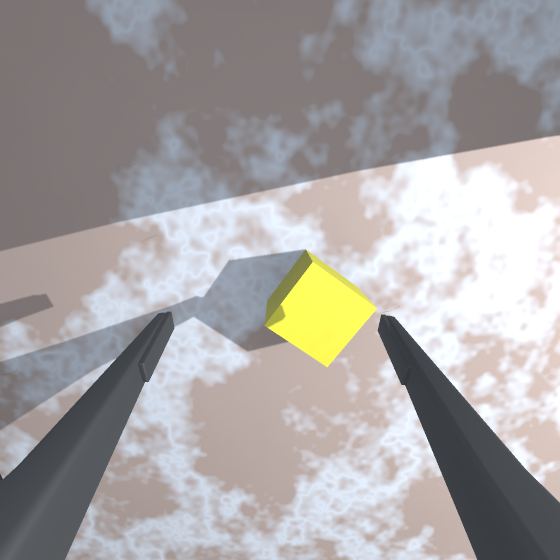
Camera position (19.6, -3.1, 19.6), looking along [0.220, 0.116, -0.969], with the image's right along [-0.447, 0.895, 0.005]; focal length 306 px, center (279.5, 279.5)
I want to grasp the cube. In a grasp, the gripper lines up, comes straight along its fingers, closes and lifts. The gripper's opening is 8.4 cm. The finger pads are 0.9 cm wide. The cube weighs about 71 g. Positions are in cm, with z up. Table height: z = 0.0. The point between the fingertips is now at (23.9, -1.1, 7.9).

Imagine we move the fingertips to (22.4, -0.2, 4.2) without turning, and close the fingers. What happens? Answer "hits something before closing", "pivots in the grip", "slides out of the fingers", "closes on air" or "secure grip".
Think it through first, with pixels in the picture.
Open fingertips: (223, 275) and (384, 278)
Their height above the table: 4.2 cm
Way in: clear.
The fingers overlap it by 0.2 cm from their tips.
They meet a corner or a slope.
That's too steep for friction to hold.
Answer: slides out of the fingers
